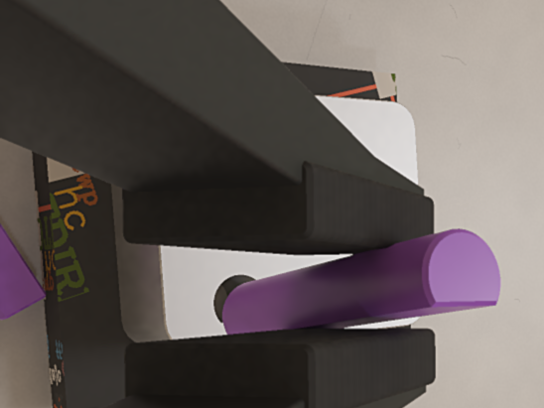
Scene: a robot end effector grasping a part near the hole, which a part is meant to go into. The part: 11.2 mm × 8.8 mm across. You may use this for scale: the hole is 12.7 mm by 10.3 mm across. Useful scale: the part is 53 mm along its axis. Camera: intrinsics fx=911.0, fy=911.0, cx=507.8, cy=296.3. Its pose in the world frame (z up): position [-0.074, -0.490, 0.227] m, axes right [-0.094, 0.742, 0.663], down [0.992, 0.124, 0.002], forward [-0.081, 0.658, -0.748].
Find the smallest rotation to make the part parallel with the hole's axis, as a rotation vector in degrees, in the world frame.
[-1, 6, 0]
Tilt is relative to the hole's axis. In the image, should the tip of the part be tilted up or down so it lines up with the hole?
up
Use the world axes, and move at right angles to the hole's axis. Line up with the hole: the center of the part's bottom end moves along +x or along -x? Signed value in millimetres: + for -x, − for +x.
4.8
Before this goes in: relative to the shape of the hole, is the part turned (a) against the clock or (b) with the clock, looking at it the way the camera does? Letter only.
b
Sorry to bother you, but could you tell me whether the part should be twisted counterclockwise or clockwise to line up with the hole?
Counterclockwise
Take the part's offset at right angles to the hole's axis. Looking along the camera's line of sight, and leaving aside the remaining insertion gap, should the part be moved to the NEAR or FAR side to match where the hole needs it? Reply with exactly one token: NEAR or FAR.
FAR
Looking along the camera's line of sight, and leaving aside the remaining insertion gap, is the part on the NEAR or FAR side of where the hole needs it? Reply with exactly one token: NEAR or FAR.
NEAR
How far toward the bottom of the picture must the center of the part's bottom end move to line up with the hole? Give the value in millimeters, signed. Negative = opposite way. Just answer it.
-2.5
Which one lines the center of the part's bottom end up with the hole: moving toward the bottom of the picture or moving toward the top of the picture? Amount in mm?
2.5 mm up
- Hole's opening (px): (241, 303)
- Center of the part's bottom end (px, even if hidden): (255, 317)
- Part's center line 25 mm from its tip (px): (338, 301)
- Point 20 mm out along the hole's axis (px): (284, 303)
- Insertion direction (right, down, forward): [-0.66, 0.00, 0.75]
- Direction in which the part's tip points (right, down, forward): [-0.65, 0.10, 0.75]
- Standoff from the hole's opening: 58.7 mm
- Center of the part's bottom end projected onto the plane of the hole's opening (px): (123, 311)
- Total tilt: 6°
